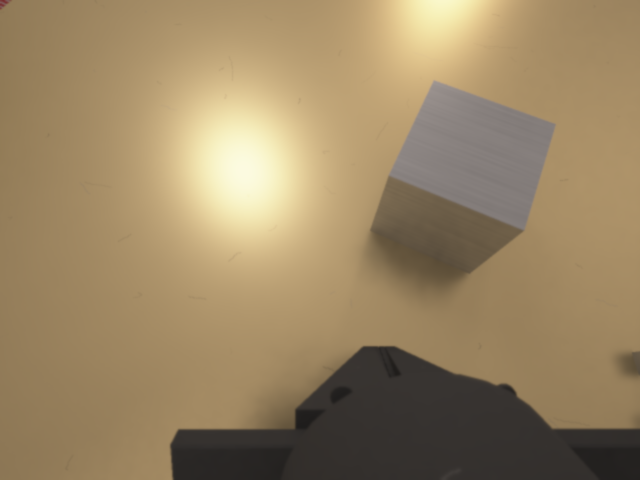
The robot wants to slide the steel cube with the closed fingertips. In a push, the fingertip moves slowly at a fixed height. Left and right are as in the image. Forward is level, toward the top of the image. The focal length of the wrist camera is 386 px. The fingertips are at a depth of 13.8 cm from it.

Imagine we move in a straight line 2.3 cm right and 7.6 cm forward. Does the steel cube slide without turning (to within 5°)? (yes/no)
no
